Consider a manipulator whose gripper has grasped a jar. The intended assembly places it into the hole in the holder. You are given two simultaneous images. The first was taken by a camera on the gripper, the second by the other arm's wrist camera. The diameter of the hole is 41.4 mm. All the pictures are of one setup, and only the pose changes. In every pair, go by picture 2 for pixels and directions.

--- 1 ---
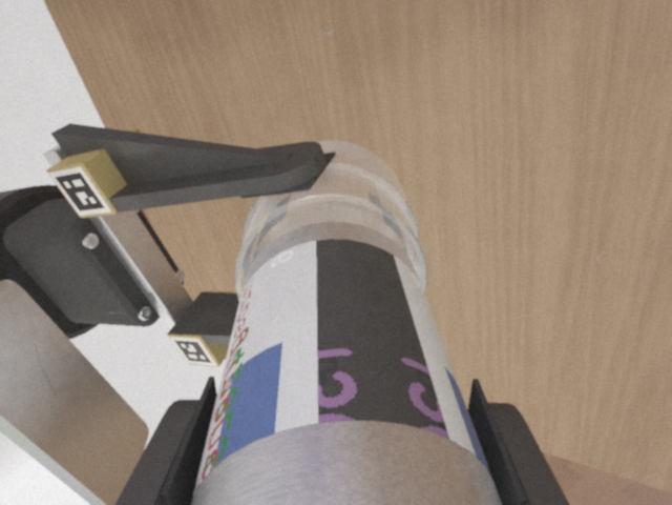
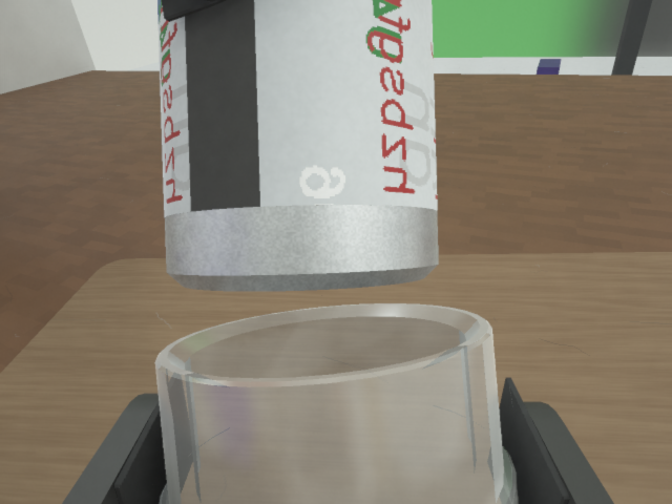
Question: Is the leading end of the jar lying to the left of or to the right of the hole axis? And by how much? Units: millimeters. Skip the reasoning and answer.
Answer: 2.2 mm left
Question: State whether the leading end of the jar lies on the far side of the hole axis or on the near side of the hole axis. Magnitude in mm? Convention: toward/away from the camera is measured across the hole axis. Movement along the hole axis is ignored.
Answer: 1.0 mm to the far side

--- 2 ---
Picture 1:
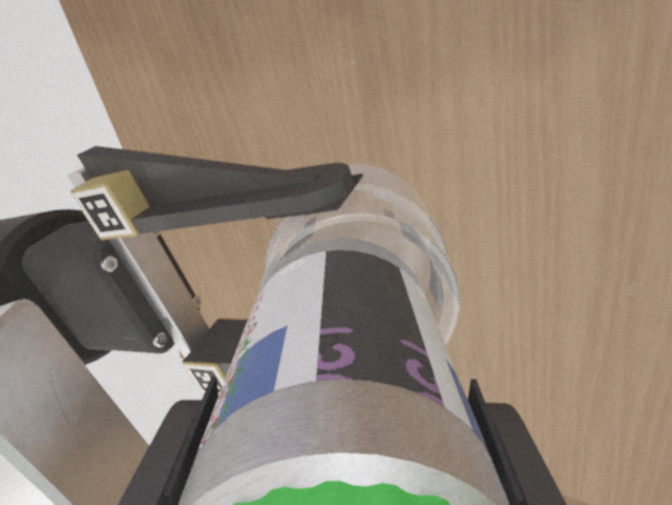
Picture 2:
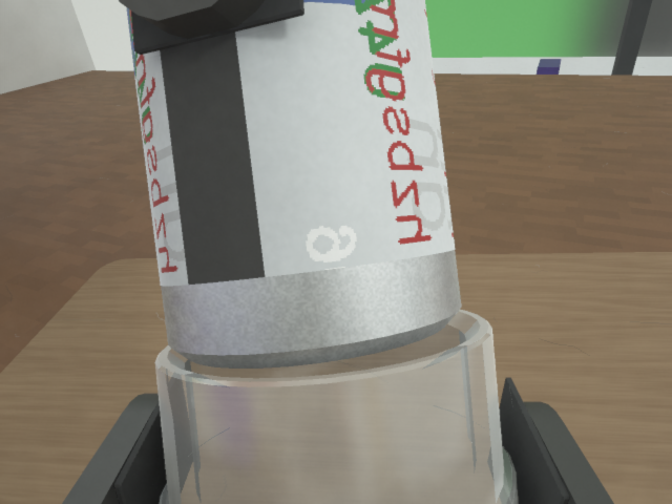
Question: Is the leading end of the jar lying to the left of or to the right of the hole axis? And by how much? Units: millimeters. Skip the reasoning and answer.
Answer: 1.0 mm left
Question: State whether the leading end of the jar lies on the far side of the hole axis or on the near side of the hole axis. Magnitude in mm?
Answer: 4.2 mm to the near side

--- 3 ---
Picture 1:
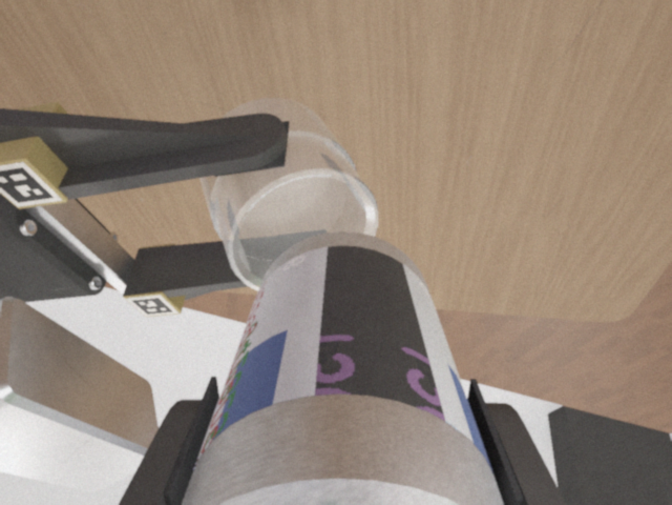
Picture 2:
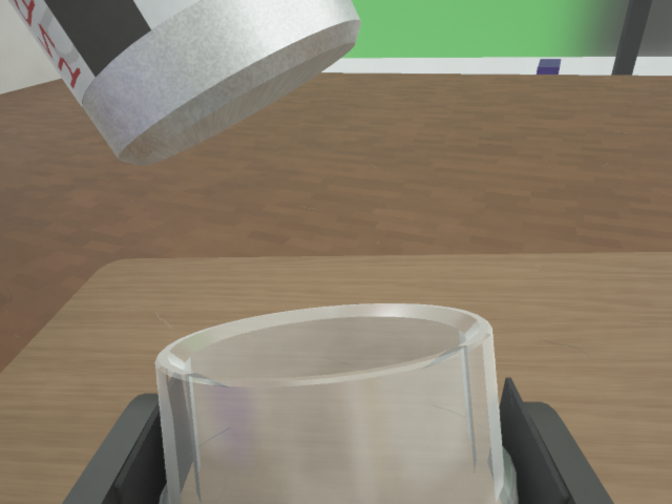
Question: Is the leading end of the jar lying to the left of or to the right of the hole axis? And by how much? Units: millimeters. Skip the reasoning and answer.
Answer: 8.2 mm left

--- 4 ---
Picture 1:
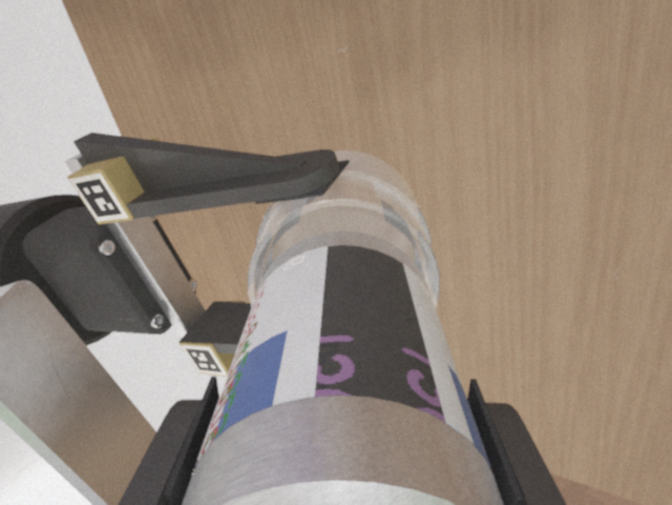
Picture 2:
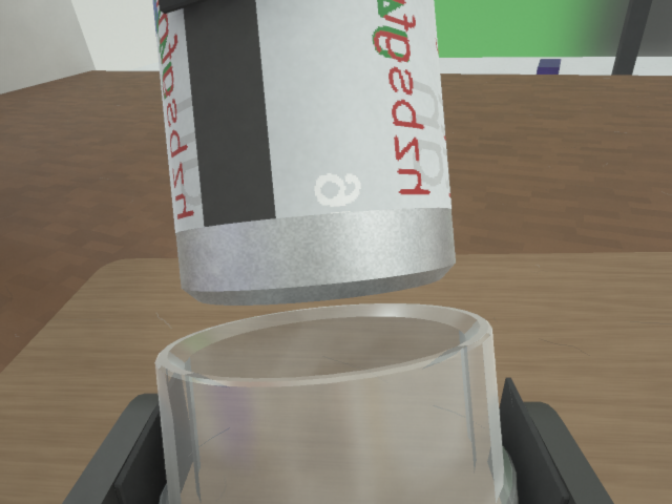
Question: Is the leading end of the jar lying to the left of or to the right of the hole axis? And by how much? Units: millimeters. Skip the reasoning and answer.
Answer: 0.0 mm
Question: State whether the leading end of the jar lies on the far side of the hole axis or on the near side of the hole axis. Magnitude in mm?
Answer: 0.0 mm

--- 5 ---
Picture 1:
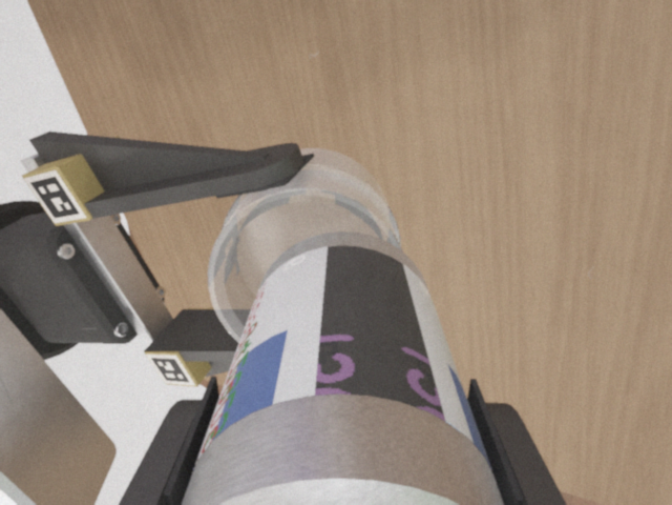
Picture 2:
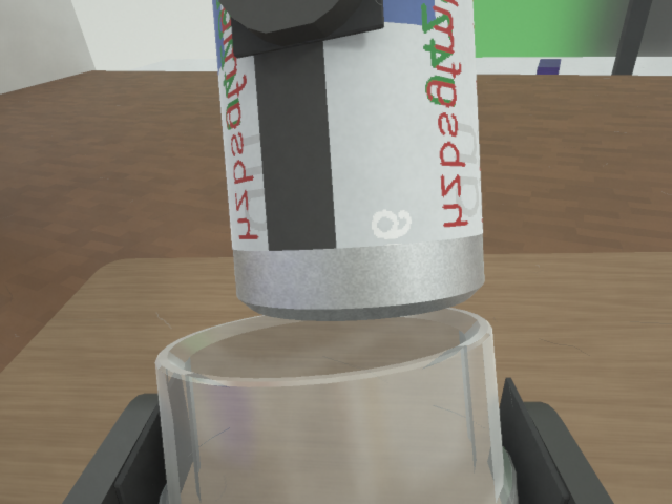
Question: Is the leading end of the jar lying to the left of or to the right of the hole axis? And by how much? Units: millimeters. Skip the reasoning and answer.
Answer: 6.0 mm right
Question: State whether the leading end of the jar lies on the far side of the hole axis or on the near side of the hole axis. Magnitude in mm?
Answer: 6.8 mm to the far side

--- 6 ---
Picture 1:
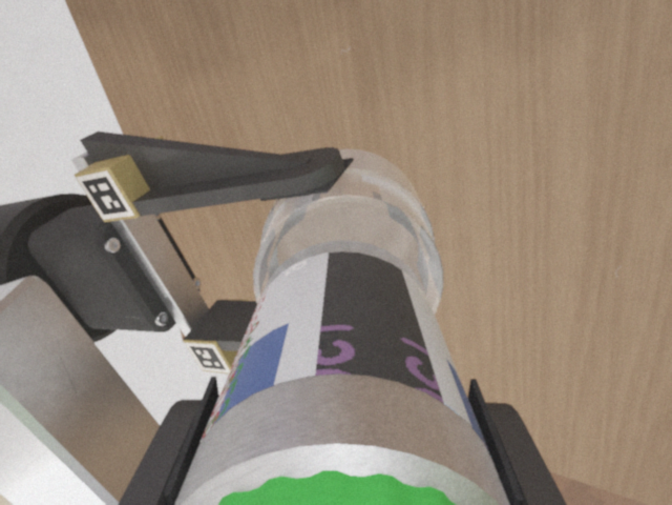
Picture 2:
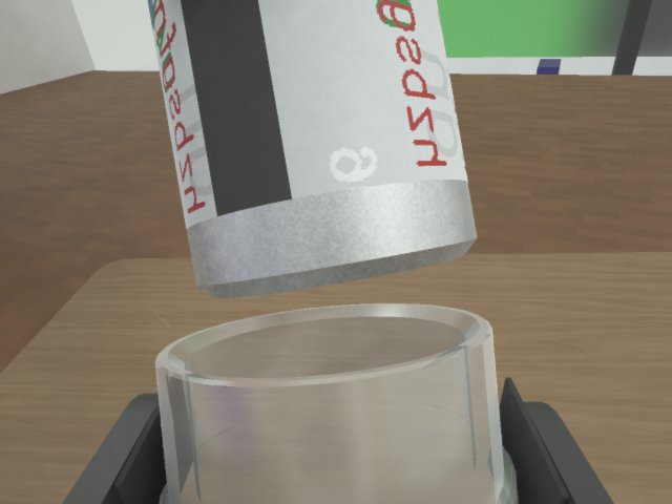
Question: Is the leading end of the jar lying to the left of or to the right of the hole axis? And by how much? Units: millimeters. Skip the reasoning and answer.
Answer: 2.8 mm right
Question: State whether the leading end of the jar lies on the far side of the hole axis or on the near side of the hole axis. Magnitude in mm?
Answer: 2.1 mm to the near side
